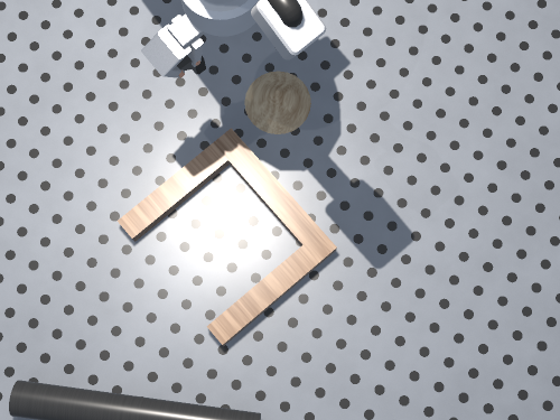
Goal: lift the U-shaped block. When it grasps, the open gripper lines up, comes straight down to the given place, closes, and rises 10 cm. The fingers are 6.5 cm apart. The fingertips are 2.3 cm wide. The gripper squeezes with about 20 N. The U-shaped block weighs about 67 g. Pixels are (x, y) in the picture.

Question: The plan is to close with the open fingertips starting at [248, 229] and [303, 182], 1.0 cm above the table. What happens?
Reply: It's held firmly, and lifts cleanly.
